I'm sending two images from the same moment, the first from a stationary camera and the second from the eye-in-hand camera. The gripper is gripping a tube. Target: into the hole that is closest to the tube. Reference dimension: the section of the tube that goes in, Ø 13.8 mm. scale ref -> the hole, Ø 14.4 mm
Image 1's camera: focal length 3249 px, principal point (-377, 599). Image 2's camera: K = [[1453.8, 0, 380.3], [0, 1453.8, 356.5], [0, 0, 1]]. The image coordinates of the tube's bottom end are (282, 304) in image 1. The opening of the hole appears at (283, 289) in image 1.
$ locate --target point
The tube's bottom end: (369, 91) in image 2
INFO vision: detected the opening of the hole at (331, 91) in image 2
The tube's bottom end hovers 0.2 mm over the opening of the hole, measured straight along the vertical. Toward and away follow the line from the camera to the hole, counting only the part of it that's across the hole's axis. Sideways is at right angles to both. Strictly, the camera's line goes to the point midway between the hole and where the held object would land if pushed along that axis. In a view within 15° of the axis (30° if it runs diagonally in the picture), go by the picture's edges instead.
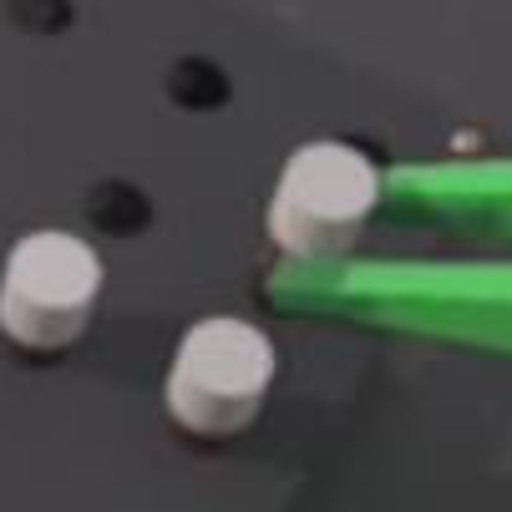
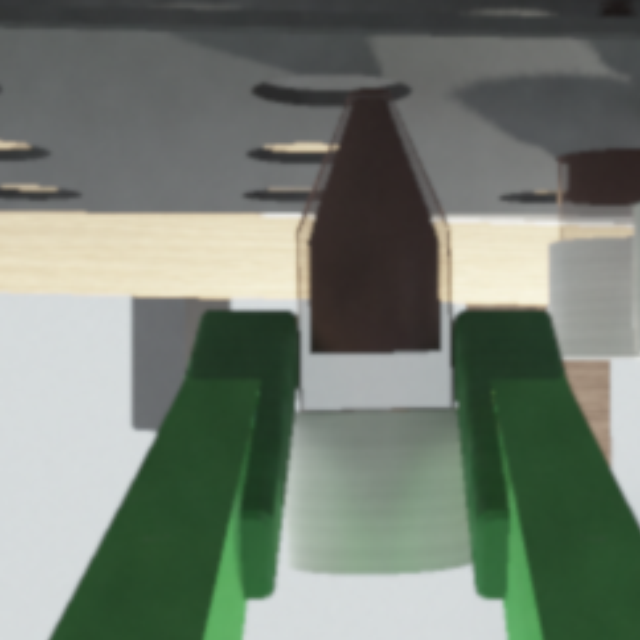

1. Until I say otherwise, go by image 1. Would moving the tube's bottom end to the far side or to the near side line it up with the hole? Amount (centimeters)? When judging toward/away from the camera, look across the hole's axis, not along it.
0.34 cm to the far side
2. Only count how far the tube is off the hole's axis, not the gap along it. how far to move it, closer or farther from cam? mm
farther, 3.4 mm
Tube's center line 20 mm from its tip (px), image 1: (305, 247)
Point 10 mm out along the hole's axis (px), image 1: (294, 260)
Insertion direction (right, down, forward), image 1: [-0.04, 0.47, 0.88]
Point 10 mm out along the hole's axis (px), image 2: (332, 203)
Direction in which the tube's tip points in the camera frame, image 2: [-0.02, -1.00, 0.02]
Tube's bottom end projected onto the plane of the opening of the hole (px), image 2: (369, 89)
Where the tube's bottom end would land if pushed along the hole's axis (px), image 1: (282, 304)
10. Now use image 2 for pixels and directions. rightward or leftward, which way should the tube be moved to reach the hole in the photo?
leftward
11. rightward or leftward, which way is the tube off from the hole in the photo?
rightward
